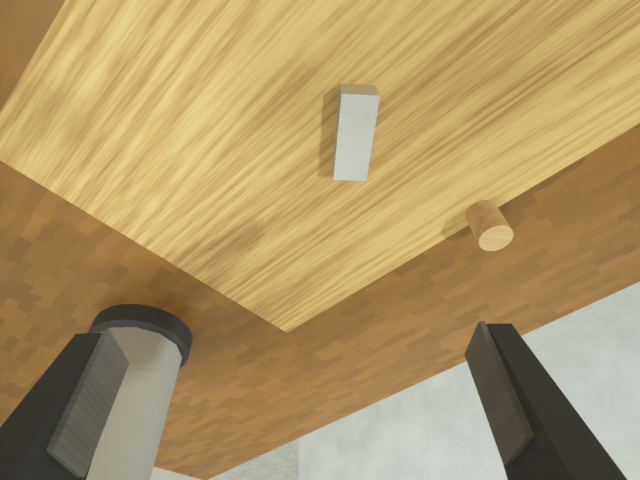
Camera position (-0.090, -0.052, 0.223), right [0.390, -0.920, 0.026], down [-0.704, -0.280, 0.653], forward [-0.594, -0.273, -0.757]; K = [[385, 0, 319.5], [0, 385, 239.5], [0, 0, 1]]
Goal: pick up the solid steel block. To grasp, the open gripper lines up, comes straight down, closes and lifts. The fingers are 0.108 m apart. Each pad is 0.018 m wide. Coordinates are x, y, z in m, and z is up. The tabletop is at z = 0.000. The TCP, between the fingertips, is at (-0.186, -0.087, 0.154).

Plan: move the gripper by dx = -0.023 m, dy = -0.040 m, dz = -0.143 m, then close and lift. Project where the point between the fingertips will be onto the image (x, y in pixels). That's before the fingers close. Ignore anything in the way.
(346, 187)

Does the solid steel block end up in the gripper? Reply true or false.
false

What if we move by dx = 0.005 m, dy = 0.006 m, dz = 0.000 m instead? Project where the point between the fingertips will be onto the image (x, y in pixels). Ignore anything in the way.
(283, 328)

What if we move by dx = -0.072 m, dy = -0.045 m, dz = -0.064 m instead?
(327, 330)

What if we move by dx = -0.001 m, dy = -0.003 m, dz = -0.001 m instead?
(303, 344)
